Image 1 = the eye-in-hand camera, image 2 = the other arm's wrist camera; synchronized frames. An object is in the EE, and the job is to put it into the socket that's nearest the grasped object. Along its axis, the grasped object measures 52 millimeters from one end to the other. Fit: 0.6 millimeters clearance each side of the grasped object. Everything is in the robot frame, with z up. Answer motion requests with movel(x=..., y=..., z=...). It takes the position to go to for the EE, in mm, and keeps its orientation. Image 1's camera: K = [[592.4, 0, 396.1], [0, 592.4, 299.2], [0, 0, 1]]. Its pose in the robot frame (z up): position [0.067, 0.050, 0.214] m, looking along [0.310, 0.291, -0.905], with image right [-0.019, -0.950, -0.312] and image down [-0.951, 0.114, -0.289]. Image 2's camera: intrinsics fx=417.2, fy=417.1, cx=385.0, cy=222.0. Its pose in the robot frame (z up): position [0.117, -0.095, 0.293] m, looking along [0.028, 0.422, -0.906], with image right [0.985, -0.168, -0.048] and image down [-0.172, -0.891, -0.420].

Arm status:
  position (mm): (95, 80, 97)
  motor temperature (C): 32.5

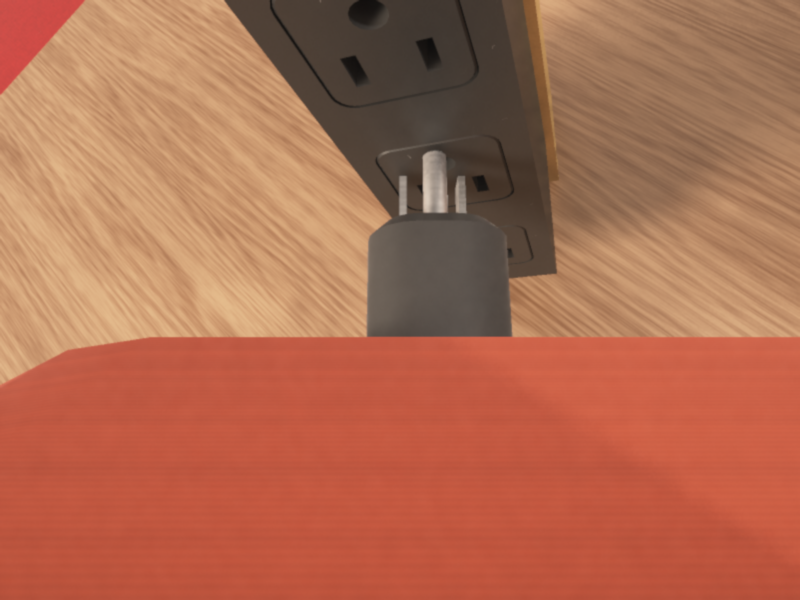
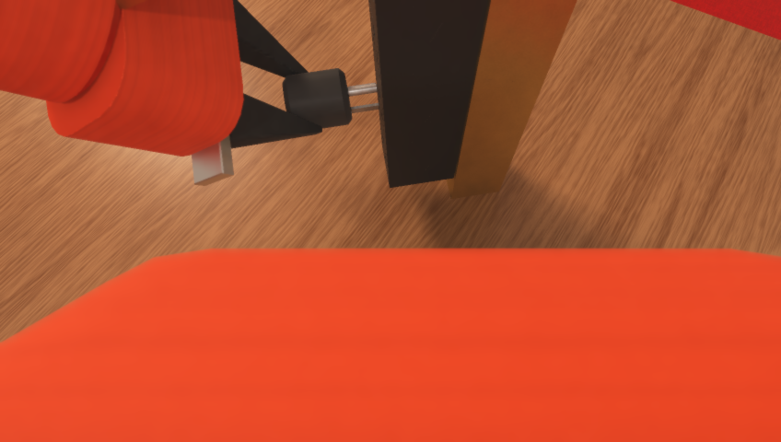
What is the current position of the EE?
(95, 80, 97)
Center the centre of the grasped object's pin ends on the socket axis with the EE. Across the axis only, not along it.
movel(x=95, y=78, z=91)
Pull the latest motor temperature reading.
32.5 C
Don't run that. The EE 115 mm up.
movel(x=95, y=80, z=212)
